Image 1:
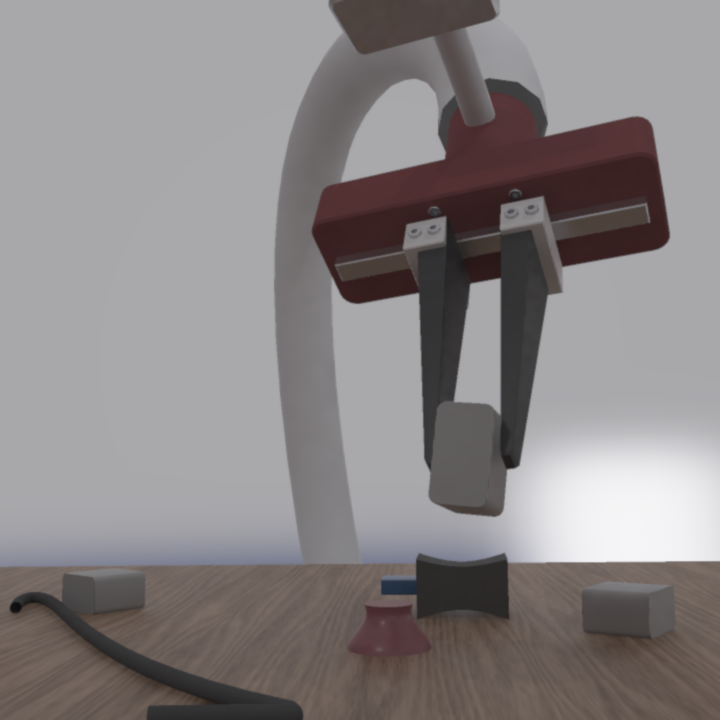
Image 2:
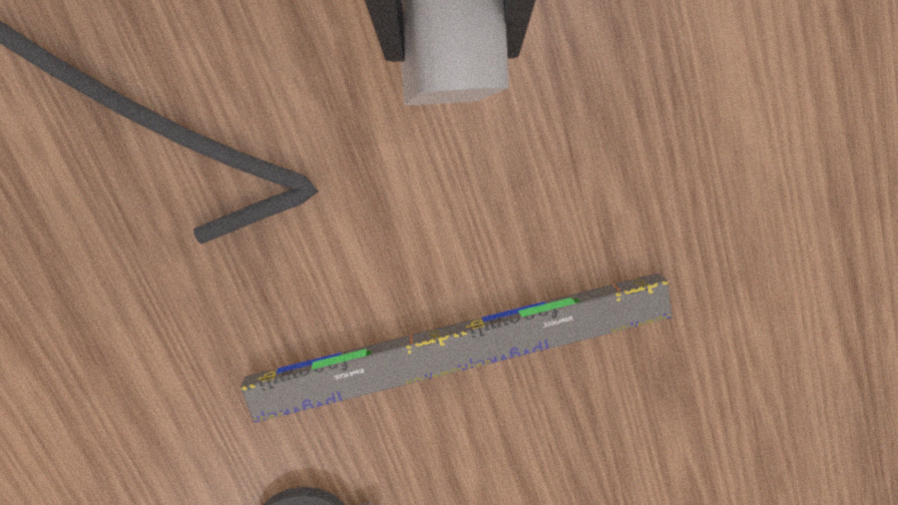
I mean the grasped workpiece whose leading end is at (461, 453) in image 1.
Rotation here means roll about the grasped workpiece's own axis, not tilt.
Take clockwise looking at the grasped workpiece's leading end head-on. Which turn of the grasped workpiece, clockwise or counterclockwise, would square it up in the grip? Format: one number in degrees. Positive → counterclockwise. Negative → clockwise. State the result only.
11
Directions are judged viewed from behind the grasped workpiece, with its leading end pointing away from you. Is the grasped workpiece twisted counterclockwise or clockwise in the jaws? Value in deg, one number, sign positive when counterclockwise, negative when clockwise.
11
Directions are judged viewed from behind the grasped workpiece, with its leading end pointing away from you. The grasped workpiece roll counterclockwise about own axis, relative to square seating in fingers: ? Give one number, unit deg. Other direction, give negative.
11
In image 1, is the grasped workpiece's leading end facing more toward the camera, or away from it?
toward
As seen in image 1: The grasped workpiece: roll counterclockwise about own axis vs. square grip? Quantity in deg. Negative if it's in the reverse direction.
-11
